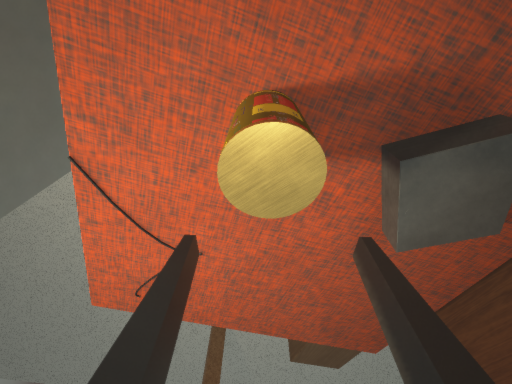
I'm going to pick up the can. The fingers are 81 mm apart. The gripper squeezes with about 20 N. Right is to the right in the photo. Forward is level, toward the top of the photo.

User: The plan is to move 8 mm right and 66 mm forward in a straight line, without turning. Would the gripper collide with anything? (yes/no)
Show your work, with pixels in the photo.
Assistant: Path of the gripper's tip: (276, 244) to (307, 113)
Height above the table: 162 mm to 162 mm
Nothing is in the way.
Answer: no
